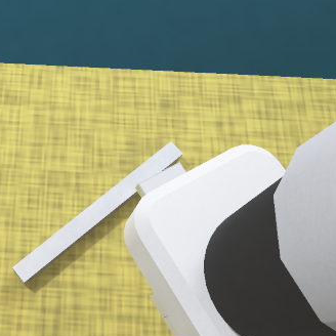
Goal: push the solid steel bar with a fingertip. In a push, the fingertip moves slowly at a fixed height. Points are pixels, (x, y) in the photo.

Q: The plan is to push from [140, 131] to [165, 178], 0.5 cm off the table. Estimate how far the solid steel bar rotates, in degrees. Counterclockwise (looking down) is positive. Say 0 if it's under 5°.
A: -17
